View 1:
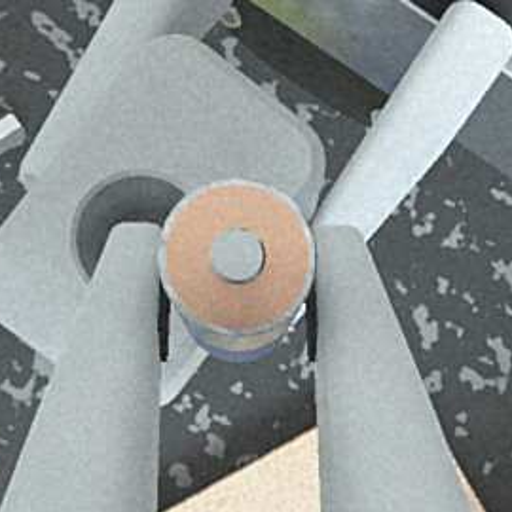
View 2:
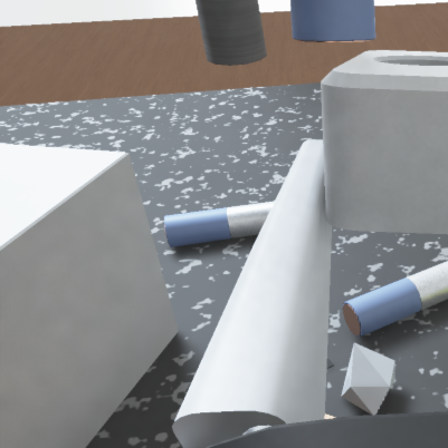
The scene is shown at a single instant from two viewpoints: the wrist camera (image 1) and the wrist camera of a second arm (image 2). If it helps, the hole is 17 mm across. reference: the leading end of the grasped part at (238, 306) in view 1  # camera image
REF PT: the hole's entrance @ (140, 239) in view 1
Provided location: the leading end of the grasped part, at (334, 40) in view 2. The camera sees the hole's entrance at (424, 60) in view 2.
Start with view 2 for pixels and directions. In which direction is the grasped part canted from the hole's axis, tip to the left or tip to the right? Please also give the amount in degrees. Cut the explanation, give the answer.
1° right
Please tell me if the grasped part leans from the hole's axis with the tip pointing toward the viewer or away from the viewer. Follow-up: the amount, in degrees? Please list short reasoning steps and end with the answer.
If it were straight, the grasped part would be seen about 86° from end-on
It's seen about 87° from end-on
Its tail end leans 87 - 86 = 1° away from the viewer, so its tip points toward the viewer
Answer: 1° toward
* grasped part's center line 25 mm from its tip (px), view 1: (237, 286)
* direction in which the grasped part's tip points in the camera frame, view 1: [-0.09, -0.03, 1.00]
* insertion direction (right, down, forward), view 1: [-0.07, -0.01, 1.00]
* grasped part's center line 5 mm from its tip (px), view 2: (333, 9)
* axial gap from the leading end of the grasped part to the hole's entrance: 2.9 mm
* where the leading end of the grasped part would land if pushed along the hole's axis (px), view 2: (335, 57)
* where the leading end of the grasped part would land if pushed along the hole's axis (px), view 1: (238, 309)
